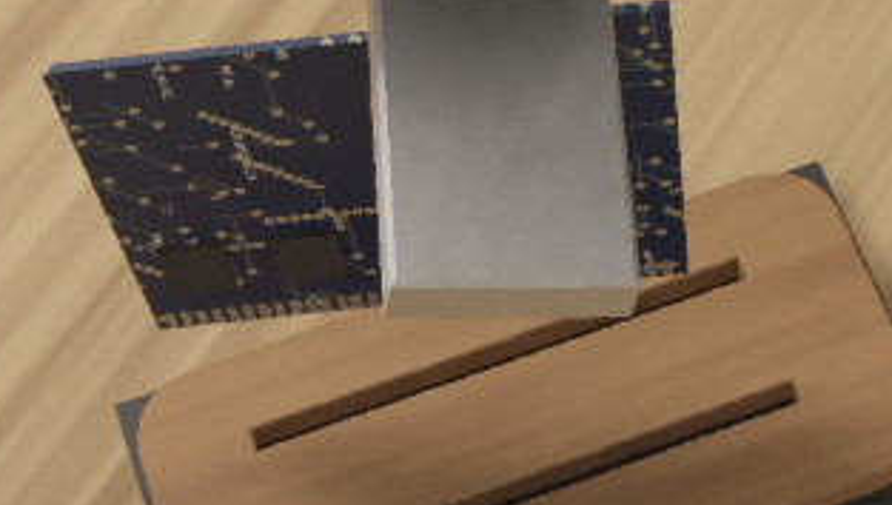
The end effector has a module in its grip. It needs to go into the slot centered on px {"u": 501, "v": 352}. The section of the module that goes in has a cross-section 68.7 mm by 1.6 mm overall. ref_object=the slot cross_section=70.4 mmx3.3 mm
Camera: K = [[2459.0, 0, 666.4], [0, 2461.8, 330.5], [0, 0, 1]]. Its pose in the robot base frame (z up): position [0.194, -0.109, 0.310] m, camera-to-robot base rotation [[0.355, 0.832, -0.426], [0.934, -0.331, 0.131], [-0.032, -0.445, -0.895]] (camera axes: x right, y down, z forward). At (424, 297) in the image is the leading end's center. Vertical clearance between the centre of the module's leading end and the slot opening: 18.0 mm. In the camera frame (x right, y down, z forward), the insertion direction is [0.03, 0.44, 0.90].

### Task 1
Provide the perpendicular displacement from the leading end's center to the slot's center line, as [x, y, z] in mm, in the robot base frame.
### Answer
[2.4, 7.9, 0.0]

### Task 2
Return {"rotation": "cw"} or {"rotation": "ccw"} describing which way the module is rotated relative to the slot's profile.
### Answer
{"rotation": "cw"}

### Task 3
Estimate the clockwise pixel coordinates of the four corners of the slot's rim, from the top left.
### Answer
(249, 429), (737, 258), (746, 277), (256, 450)

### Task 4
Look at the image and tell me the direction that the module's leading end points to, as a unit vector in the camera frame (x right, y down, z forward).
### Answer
[0.04, 0.48, 0.88]

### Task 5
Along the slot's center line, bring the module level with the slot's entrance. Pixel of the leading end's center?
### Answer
(440, 357)

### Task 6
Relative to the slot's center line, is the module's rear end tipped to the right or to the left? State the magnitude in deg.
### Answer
0°

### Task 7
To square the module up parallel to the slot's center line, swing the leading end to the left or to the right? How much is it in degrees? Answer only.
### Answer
0°

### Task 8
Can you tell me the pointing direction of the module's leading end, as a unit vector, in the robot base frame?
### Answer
[0.04, 0.00, -1.00]

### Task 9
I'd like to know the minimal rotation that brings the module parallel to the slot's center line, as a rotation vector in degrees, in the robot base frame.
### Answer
[0, 2, 0]

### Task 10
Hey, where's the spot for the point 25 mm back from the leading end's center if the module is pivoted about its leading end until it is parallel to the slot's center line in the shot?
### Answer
(399, 201)

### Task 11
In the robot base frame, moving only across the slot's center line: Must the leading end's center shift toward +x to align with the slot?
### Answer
yes

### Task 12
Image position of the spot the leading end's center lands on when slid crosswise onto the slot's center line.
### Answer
(488, 292)

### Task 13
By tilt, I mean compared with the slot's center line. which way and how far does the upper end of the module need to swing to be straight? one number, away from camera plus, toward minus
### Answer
-2°

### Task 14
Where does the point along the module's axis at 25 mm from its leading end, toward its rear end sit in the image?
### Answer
(397, 194)

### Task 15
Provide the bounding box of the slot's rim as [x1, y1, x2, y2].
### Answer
[249, 258, 746, 450]

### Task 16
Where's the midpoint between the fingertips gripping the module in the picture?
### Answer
(390, 103)
